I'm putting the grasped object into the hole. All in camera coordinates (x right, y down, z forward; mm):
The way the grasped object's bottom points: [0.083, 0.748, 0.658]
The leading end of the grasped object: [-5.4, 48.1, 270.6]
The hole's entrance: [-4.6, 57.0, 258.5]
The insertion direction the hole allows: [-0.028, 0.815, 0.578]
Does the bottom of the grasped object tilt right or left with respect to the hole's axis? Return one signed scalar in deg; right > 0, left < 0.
6.3

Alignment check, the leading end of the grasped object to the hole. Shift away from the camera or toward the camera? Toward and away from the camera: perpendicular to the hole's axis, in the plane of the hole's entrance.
Toward

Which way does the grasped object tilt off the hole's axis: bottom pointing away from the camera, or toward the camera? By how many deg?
Away, 6.0°

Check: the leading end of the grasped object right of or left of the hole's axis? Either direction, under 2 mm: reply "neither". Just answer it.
neither
